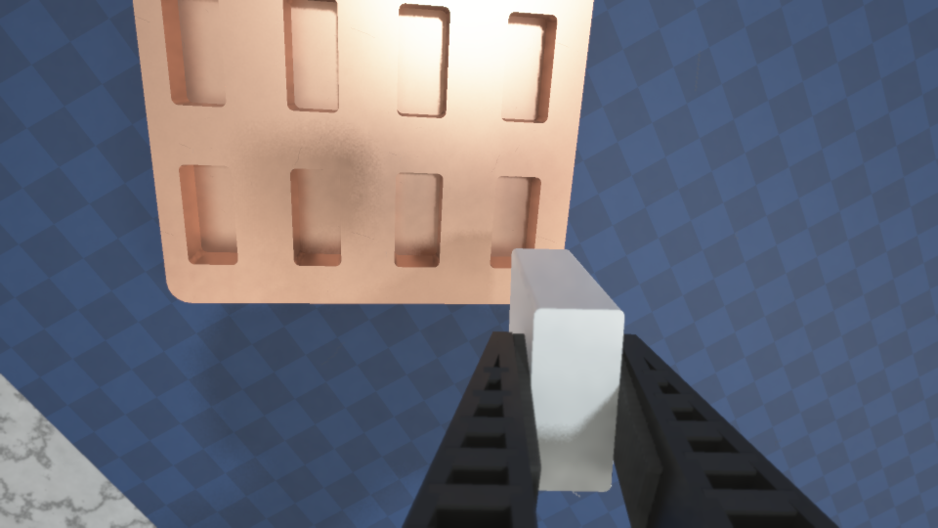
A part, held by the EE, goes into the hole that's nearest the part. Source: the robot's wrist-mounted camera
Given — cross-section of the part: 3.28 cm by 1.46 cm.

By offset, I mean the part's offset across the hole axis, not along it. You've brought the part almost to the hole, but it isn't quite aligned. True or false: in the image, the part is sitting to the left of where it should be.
True
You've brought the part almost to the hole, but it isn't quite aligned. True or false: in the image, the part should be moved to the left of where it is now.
False
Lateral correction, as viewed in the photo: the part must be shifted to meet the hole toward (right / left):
Right
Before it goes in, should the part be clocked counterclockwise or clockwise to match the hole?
clockwise
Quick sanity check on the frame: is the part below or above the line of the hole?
Below
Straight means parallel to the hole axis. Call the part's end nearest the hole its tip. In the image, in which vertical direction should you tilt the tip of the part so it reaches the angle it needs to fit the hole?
Up
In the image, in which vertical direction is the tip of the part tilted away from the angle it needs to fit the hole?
Down
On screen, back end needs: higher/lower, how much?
Lower, 7°
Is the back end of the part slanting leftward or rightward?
It slants leftward.
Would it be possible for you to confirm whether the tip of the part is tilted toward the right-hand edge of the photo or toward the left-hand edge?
It is tilted toward the right-hand edge.
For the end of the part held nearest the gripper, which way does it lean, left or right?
left
